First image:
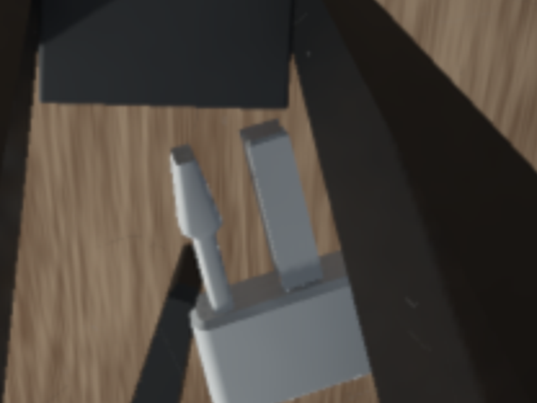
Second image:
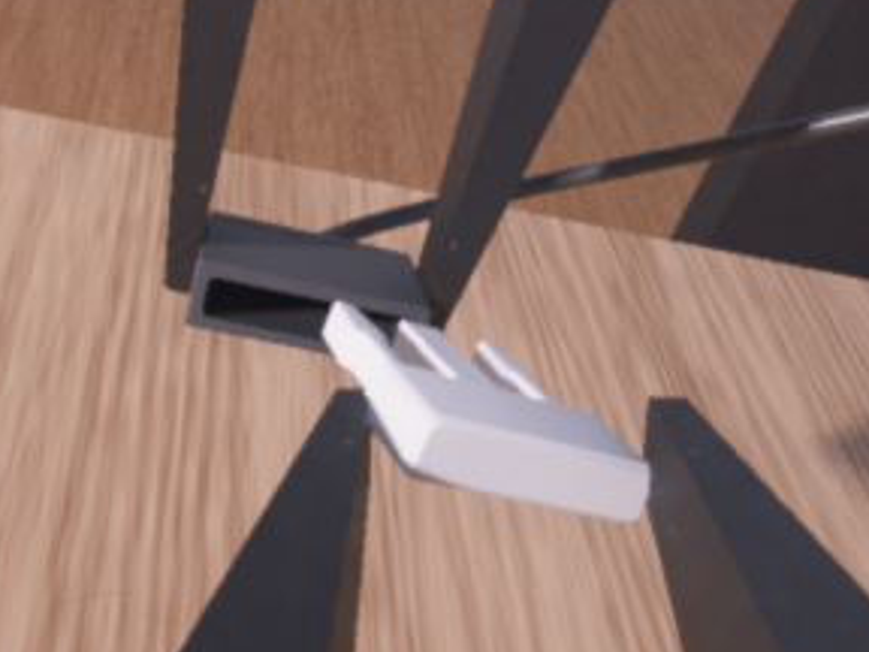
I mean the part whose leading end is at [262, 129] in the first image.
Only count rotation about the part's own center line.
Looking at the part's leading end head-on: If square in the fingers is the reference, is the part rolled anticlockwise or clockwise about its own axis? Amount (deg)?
23° anticlockwise
